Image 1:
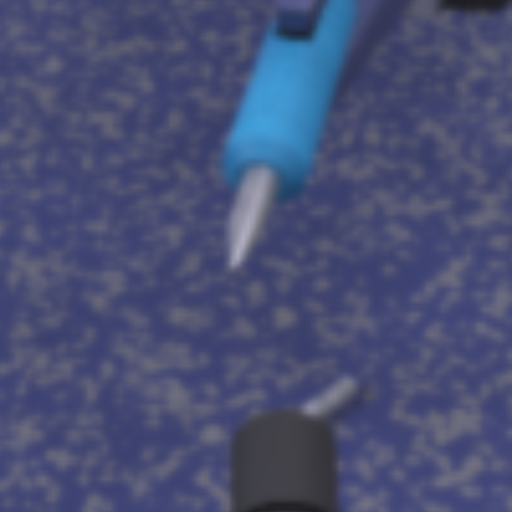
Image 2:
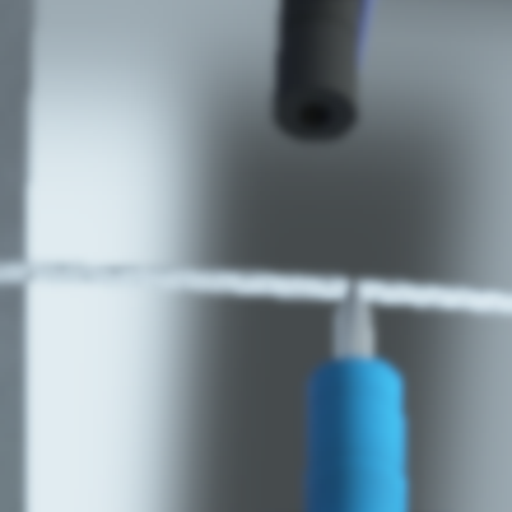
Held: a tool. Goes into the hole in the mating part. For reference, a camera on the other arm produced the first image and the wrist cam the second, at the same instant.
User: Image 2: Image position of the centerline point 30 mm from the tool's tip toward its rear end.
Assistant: (354, 470)
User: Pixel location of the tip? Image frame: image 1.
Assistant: (232, 268)
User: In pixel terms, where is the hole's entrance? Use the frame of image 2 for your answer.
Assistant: (315, 115)
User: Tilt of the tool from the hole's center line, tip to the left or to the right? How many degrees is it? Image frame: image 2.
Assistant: 0°
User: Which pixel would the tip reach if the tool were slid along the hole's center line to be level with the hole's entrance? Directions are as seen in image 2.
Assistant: (354, 142)
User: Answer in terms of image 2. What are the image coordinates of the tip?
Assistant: (353, 280)
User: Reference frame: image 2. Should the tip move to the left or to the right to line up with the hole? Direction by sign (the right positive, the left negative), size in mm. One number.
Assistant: -5.1
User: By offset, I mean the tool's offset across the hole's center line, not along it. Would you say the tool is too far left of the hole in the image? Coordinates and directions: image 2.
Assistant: No
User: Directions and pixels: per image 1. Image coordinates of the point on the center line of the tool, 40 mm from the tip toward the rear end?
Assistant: (298, 67)
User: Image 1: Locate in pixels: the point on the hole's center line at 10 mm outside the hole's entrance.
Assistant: (282, 377)
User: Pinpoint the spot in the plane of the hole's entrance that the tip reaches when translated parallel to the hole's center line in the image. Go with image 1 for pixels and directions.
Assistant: (230, 413)
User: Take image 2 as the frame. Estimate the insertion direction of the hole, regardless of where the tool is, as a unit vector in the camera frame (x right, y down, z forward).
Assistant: [0.00, -0.92, 0.38]
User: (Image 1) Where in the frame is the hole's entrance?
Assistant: (283, 445)
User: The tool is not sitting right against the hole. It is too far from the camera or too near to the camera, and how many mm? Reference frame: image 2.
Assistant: Too far from the camera, by 5.2 mm.
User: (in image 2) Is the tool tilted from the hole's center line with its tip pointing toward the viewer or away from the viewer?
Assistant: Away
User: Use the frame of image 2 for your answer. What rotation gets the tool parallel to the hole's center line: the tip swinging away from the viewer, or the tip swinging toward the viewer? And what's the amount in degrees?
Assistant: Toward, 12°
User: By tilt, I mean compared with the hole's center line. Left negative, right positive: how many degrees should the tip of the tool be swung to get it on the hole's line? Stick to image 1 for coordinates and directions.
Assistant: 12°
